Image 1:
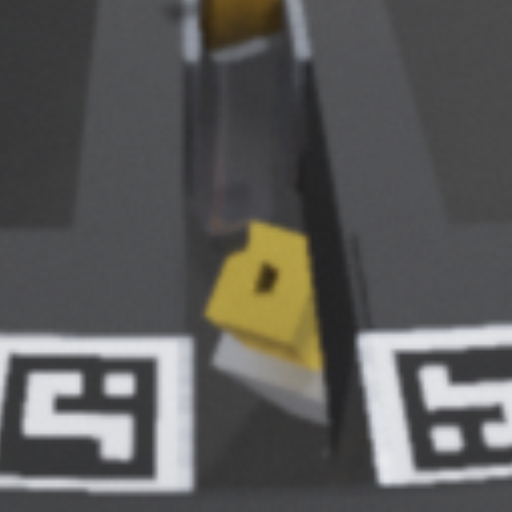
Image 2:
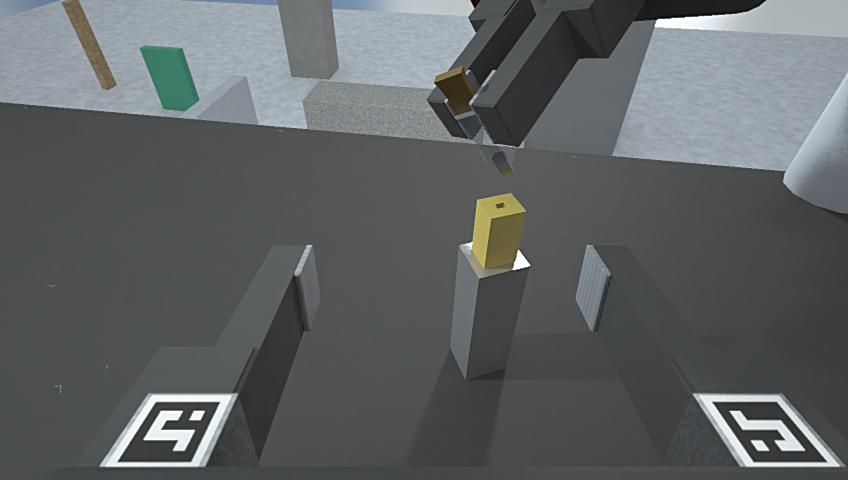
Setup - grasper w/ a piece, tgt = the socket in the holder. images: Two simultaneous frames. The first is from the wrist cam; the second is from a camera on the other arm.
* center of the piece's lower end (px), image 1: [231, 248]
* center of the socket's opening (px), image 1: [266, 280]
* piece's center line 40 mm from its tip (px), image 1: [240, 12]
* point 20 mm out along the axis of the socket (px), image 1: [239, 248]
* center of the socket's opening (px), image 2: [501, 205]
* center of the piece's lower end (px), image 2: [508, 171]
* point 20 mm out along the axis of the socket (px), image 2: [507, 167]
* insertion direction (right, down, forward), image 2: [-0.01, 0.75, 0.66]
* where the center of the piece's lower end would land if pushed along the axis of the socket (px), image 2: [503, 207]
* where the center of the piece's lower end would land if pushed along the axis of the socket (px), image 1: [257, 277]
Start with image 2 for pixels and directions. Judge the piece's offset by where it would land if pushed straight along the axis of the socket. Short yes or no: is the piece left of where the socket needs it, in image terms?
No
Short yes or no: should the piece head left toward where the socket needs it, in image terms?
Yes
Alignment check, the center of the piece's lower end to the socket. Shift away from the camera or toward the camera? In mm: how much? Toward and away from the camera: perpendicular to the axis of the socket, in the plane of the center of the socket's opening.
away, 1.3 mm
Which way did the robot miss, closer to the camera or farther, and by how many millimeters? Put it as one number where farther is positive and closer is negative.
-1.3 mm
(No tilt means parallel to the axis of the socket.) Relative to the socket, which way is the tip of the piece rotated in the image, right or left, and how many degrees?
Right, 29 degrees
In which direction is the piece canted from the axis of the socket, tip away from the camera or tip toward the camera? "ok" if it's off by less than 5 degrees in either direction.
away
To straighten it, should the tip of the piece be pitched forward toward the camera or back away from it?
The tip should be pitched forward toward the camera.
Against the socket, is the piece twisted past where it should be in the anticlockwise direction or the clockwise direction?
clockwise
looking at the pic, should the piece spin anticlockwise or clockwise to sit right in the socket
anticlockwise
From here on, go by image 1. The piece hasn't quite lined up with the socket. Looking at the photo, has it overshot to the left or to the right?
It has overshot to the left.
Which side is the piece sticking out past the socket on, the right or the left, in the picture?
left
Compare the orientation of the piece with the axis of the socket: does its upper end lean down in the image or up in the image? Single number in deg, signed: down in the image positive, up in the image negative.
-30
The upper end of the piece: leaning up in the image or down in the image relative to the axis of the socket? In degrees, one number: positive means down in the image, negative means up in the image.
-30
